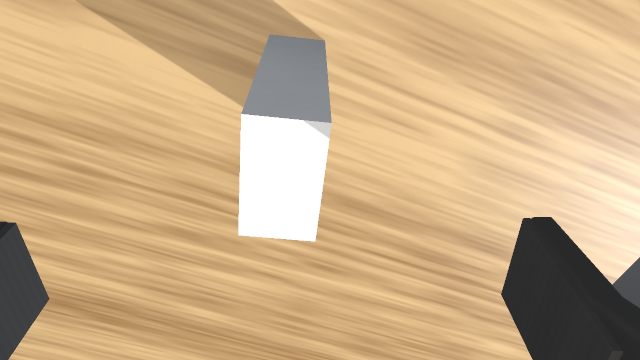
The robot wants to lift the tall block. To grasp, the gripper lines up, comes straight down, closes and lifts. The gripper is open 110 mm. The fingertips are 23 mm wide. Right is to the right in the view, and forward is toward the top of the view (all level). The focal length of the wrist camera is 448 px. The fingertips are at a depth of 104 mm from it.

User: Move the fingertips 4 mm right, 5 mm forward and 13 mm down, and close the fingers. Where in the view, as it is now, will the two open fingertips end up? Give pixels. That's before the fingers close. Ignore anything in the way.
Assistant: (70, 209) and (510, 205)

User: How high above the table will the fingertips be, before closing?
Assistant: 89 mm

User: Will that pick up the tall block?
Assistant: No.
